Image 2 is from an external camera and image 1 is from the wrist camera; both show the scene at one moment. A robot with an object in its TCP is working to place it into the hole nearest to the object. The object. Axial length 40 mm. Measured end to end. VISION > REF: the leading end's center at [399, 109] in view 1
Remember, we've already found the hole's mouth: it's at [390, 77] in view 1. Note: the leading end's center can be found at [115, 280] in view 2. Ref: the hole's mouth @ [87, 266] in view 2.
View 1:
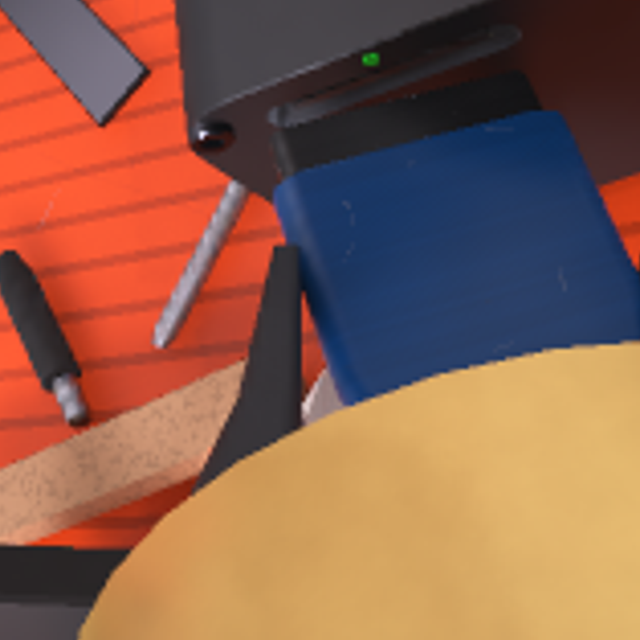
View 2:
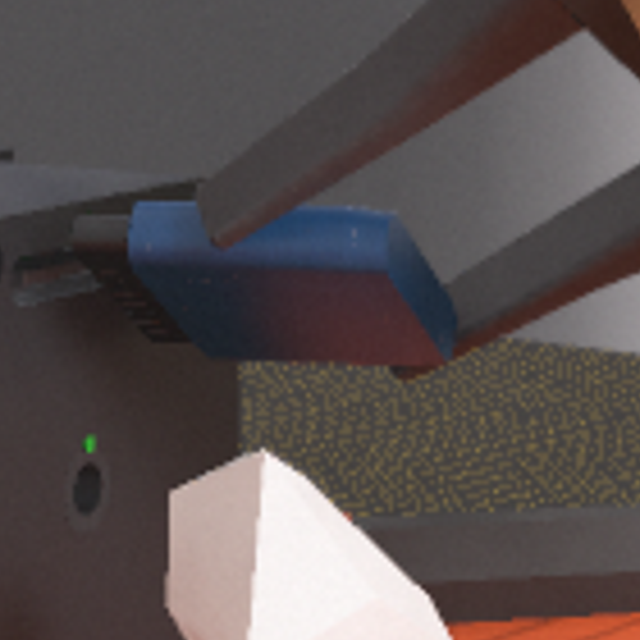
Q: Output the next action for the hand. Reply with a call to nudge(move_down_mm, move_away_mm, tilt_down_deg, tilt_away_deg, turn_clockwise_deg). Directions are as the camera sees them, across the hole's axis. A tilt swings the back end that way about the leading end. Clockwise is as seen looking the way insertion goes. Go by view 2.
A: nudge(-1.3, -0.2, 3, -11, -29)

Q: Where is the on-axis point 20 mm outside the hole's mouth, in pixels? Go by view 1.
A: [416, 221]

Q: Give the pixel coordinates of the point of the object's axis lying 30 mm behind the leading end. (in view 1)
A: [483, 315]

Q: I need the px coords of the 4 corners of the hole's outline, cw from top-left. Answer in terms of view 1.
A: [259, 113], [509, 19], [525, 41], [282, 130]

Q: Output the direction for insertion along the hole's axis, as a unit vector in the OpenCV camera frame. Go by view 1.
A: [-0.13, -0.91, 0.39]

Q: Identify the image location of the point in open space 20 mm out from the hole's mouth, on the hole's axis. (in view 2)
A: [226, 278]

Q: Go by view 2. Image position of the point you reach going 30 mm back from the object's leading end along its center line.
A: [345, 287]

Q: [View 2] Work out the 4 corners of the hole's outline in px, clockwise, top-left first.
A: [11, 259], [159, 227], [158, 274], [11, 308]

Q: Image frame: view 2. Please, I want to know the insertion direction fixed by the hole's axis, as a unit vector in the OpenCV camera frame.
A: [-0.91, -0.07, 0.41]

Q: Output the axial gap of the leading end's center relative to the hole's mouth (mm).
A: 4.0 mm

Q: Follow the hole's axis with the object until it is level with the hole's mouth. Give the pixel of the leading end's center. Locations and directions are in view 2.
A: [87, 277]

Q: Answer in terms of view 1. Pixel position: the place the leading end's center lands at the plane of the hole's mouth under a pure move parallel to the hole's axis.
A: [394, 81]
